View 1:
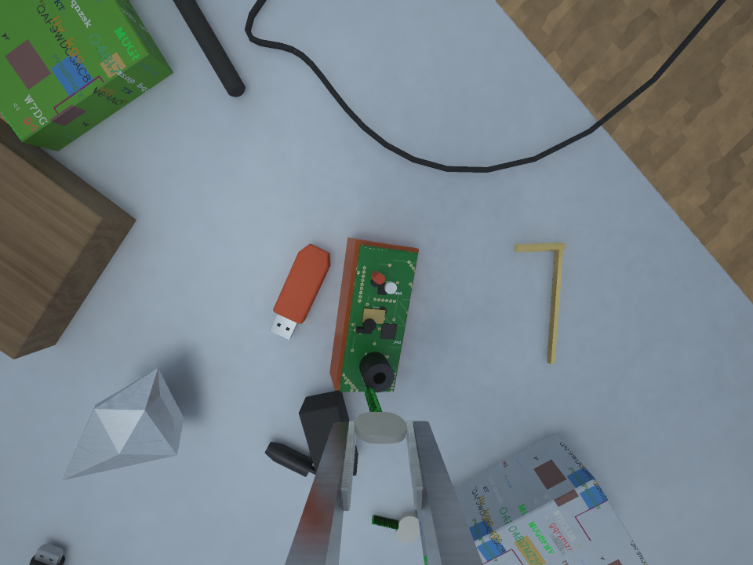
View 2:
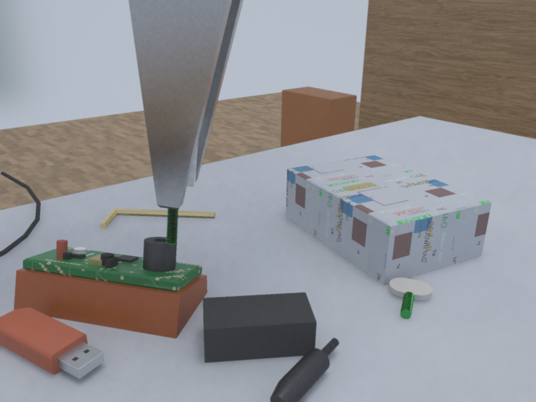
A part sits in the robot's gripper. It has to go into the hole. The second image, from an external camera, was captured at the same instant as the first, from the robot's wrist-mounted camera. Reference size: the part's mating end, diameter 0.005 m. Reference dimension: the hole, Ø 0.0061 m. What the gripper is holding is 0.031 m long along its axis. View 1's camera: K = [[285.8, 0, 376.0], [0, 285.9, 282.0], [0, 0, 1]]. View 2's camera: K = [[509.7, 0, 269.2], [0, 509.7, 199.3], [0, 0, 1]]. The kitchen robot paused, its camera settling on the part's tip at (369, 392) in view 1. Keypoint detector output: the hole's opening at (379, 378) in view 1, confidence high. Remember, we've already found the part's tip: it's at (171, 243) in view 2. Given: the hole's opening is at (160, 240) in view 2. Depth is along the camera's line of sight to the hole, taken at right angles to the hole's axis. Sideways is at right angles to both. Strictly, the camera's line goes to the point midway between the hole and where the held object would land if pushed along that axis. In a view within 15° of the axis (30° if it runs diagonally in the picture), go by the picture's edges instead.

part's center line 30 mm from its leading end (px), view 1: (384, 438)
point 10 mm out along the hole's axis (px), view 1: (385, 390)
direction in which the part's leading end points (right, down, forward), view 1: [-0.21, -0.20, 0.96]
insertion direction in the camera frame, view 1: [-0.24, -0.20, 0.95]
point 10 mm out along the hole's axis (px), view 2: (161, 218)
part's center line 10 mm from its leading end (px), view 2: (172, 221)
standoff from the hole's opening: 0.2 mm
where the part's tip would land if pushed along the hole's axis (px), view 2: (171, 243)
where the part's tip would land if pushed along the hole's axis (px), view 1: (369, 391)
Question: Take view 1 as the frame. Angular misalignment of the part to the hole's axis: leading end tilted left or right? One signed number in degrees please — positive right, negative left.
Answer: 1
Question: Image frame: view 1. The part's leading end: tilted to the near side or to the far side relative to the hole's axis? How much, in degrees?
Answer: far side, 1°
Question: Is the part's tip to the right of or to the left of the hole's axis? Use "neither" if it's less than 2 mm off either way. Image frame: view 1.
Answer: left
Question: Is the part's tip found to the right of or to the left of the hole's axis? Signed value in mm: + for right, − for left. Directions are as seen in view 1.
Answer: -6.8
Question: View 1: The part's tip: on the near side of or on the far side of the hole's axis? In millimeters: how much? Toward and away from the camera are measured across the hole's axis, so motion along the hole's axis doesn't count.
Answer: far side, 4.2 mm
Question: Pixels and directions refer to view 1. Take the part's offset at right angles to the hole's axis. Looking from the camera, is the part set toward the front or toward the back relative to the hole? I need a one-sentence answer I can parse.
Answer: It is set toward the back.
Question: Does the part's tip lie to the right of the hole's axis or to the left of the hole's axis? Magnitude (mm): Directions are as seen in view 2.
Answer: right, 4.9 mm
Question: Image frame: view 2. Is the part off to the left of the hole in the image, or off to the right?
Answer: It's off to the right.
